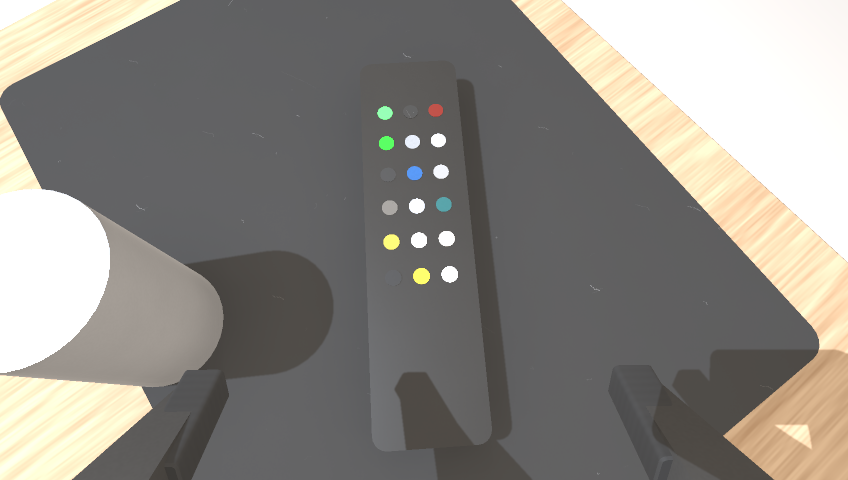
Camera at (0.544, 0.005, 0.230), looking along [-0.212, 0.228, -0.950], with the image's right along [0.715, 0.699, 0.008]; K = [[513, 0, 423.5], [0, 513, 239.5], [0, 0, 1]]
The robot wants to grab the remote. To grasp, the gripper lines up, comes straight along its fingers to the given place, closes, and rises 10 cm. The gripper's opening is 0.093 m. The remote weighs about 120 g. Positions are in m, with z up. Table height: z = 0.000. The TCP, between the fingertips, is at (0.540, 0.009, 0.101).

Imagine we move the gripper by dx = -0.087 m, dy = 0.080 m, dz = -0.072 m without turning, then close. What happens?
The fingers miss it, and close on air.
